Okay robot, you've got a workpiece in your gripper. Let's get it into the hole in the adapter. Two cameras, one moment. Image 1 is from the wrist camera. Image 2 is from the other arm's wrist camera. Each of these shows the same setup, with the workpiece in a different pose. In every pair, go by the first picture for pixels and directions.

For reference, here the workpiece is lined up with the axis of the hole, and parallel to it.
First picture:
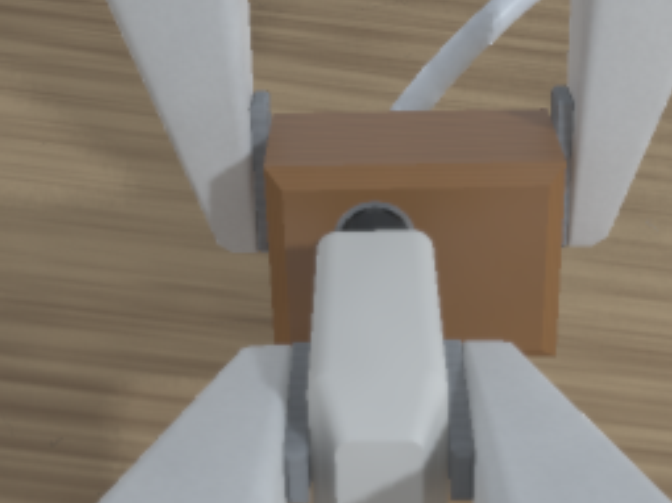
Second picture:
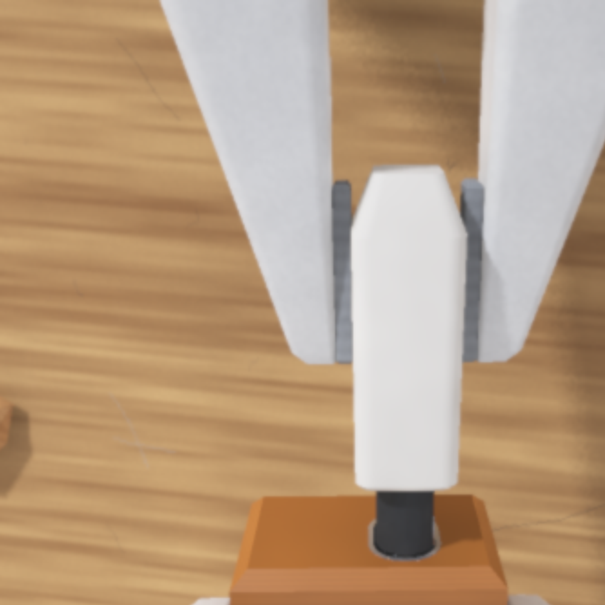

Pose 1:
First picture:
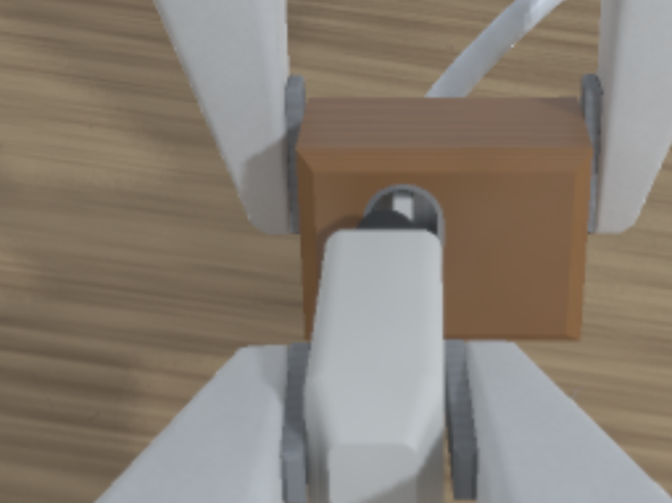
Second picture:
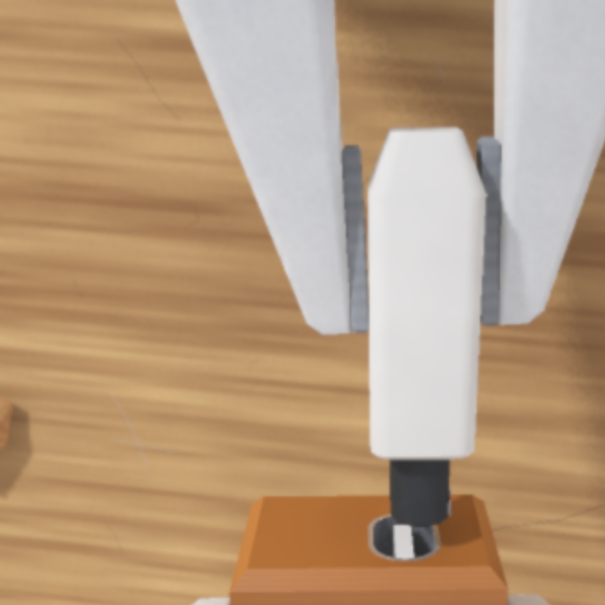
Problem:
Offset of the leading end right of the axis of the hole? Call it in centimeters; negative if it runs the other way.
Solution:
-0.19

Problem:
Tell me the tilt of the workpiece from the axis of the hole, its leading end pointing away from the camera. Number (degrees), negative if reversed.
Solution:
-1

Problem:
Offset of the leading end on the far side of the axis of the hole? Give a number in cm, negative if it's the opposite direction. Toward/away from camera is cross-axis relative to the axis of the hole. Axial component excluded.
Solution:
0.03

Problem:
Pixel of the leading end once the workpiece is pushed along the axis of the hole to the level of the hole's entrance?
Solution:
(387, 239)

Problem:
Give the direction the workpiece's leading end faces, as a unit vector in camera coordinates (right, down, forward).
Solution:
[0.02, -0.47, 0.88]

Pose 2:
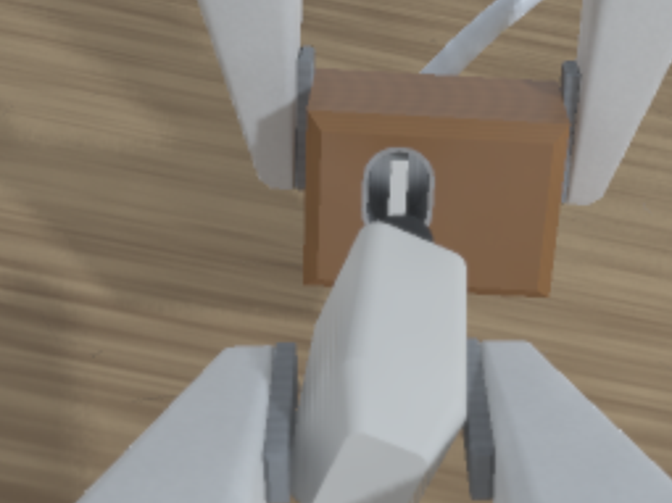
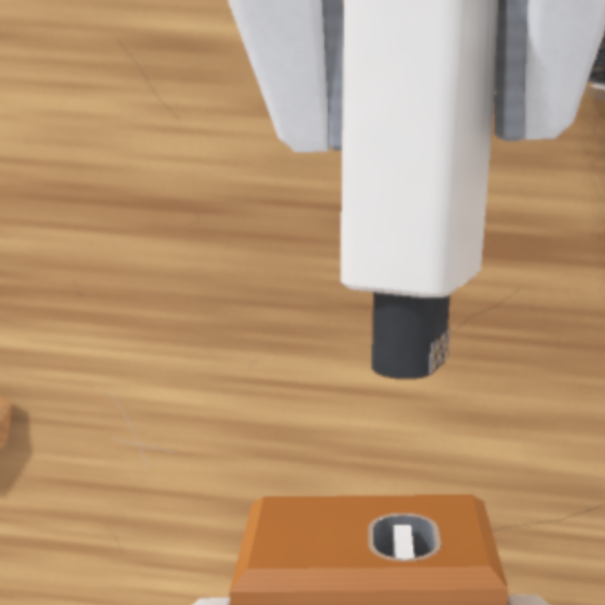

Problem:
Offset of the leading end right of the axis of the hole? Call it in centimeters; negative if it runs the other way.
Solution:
-0.03

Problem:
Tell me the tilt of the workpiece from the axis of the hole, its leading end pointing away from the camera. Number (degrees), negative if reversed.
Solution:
0

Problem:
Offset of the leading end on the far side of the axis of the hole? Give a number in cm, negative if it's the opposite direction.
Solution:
-0.25

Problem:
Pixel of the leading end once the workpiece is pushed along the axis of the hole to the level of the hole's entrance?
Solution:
(396, 178)

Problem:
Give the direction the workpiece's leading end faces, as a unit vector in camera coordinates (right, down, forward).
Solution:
[0.05, -0.45, 0.89]

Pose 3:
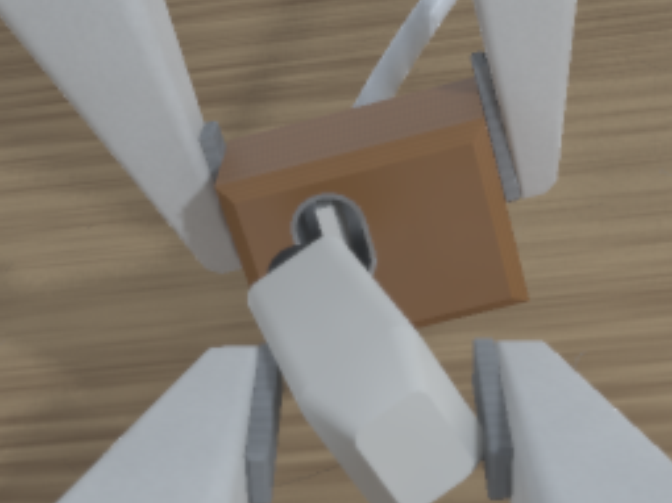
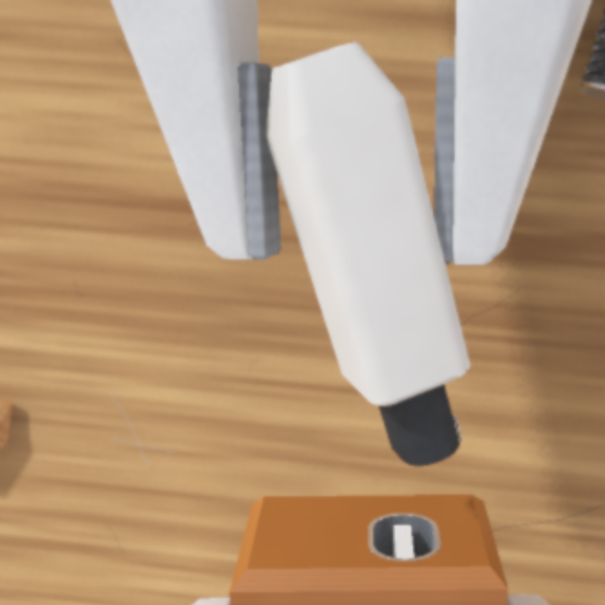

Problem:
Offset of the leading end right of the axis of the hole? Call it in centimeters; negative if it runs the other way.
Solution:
-0.26

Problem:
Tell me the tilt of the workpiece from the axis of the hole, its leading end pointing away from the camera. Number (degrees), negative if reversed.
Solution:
8

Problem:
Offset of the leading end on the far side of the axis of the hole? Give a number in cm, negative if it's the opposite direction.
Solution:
0.03

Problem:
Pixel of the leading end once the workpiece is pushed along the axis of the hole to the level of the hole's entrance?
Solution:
(313, 245)

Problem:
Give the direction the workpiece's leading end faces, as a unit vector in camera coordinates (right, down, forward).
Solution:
[-0.26, -0.31, 0.91]

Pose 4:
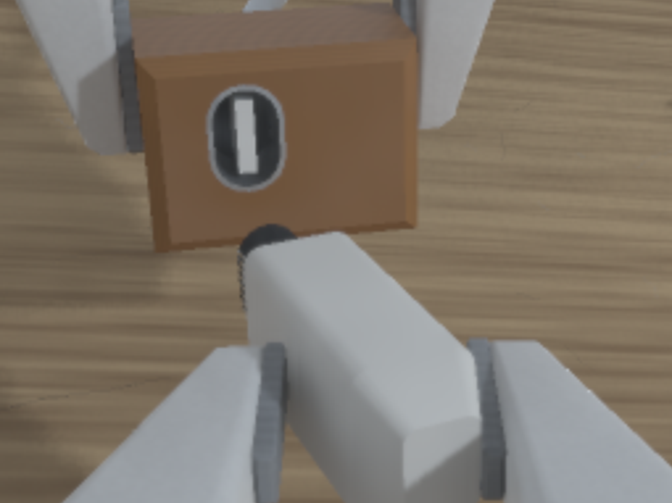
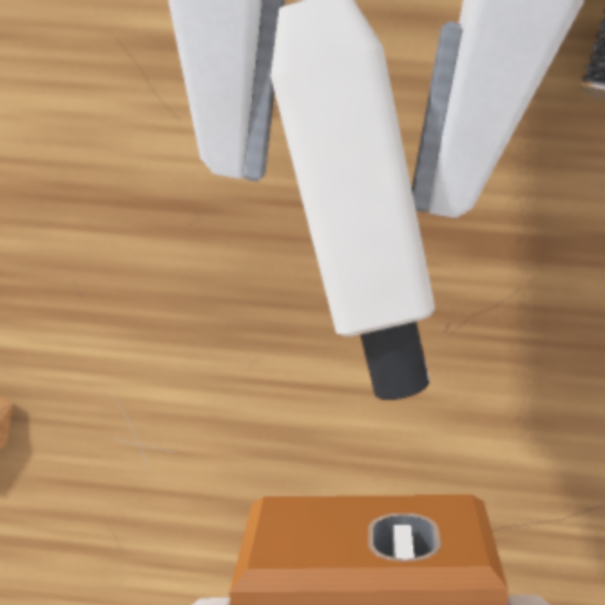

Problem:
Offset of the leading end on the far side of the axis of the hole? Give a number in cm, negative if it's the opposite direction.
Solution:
0.95

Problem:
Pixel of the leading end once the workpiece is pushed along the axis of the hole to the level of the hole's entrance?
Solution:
(252, 210)

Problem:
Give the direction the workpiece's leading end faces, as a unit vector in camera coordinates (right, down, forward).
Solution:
[-0.41, -0.39, 0.82]
